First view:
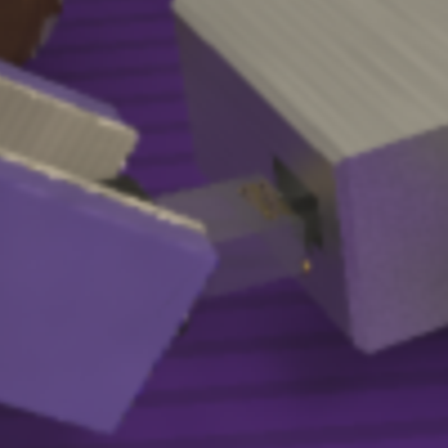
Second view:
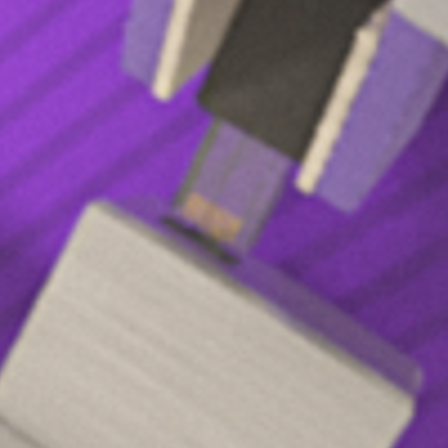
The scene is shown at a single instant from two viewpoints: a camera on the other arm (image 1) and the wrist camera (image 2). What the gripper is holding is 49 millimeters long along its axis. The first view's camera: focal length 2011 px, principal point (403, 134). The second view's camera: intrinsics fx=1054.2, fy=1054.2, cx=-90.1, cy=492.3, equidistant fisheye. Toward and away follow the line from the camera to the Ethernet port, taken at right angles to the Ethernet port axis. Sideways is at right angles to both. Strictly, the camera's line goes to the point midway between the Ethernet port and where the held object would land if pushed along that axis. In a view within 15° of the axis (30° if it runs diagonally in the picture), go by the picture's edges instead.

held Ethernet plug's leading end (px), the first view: (283, 221)
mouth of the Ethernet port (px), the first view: (297, 201)
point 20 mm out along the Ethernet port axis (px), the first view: (128, 257)
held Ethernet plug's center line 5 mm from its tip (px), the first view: (242, 231)
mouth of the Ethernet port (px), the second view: (200, 240)
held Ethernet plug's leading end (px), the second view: (211, 229)
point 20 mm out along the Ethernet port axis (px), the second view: (270, 112)
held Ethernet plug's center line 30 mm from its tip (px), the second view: (308, 33)
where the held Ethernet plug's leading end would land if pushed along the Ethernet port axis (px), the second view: (205, 240)
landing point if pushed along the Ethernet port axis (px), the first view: (298, 216)

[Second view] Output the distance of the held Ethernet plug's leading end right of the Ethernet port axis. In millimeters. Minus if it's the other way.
0.6

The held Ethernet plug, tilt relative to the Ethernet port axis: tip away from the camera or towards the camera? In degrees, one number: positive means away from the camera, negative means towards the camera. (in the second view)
5

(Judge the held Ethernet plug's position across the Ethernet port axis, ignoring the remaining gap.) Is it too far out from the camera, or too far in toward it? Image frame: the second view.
Too far out from the camera, 2.1 mm.

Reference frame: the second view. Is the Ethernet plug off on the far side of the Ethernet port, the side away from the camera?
Yes

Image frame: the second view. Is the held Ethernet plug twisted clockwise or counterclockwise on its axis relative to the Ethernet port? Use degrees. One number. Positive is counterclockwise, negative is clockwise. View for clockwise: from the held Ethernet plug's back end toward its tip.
-2

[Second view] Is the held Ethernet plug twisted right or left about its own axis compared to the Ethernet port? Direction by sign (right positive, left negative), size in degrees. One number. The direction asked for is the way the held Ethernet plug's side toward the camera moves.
-2

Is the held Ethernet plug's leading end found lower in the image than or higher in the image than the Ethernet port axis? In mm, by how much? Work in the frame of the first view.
lower, 1.6 mm

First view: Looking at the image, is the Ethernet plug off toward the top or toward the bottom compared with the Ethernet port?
It's off toward the bottom of the image.

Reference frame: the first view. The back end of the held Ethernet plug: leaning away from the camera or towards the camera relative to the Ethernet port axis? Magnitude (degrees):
towards, 4°

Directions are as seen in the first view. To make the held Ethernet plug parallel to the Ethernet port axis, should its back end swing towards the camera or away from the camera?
away
